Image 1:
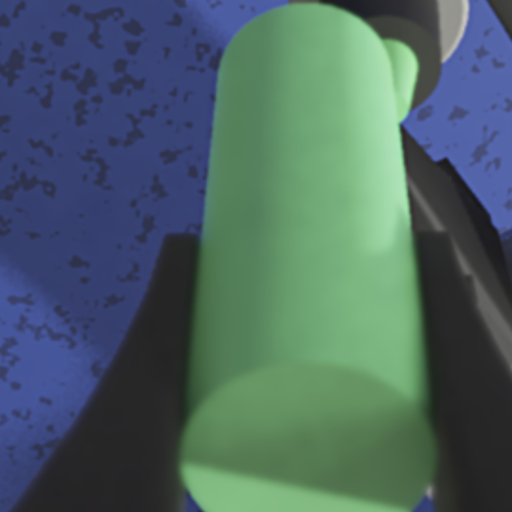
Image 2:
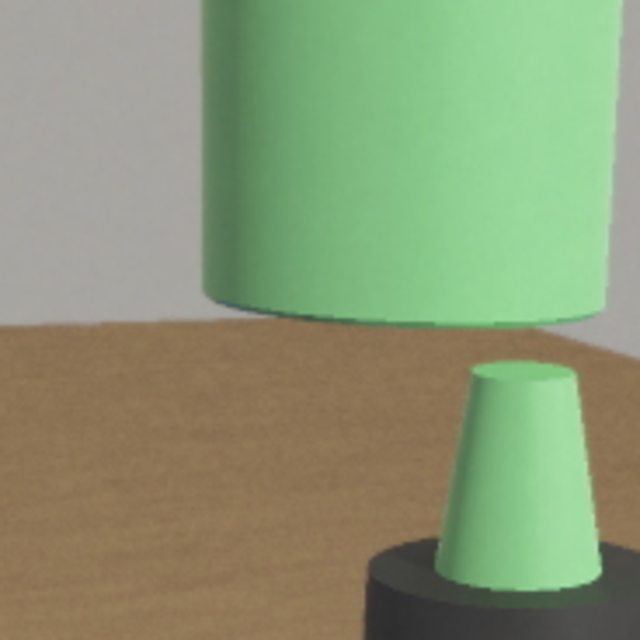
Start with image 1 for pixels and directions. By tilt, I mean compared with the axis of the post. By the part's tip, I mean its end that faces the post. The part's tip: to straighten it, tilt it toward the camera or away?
Toward, by 2°.
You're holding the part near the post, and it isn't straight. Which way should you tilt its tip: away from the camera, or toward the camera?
toward
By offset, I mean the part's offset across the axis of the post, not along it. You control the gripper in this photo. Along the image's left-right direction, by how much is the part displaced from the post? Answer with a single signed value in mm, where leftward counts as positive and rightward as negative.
+8.5 mm
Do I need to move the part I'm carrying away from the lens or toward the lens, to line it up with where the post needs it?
I need to move it away from the lens.
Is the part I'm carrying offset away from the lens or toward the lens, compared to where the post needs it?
It's offset toward the lens.
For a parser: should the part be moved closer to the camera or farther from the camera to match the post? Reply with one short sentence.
It should be moved farther from the camera.
